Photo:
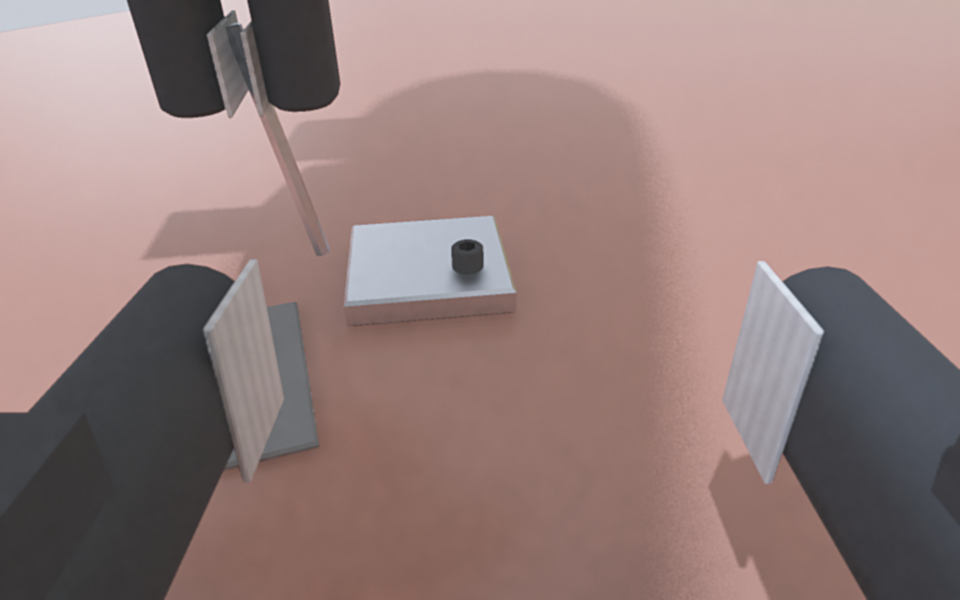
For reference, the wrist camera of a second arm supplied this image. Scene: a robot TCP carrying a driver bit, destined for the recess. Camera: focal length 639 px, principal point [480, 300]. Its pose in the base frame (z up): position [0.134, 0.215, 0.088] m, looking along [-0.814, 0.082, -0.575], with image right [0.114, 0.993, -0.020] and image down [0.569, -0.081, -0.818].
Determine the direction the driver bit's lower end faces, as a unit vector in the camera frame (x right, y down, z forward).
[0.21, 0.82, 0.53]

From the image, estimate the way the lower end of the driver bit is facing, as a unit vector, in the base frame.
[0.06, 0.19, -0.98]

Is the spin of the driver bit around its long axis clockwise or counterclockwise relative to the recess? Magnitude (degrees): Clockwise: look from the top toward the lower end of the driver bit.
Unclear from this view: somewhere between 7 deg clockwise and 22 deg counterclockwise. A closer look or another angle would help.

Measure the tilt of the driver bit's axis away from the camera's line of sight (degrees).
66 deg

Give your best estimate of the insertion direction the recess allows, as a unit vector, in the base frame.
[0.00, 0.00, -1.00]

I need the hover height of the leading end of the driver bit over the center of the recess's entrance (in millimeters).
0.4 mm

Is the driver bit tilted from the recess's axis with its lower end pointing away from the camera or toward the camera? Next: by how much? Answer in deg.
toward, 4 deg

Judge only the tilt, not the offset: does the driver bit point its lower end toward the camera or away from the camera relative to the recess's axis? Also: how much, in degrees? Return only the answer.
toward, 4 deg

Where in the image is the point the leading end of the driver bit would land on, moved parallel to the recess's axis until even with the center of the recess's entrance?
[323, 254]

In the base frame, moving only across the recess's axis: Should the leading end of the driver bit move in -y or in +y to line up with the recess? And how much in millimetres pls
+y, 32.2 mm

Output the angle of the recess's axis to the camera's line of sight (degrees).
60 deg

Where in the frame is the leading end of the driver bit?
[323, 253]

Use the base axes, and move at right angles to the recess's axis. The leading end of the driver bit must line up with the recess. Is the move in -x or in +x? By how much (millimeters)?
+x, 1.0 mm

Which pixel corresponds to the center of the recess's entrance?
[467, 246]

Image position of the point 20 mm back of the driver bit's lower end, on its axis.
[290, 170]

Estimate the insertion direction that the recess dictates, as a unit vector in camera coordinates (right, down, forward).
[0.02, 0.82, 0.57]

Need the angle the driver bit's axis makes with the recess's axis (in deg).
11 deg
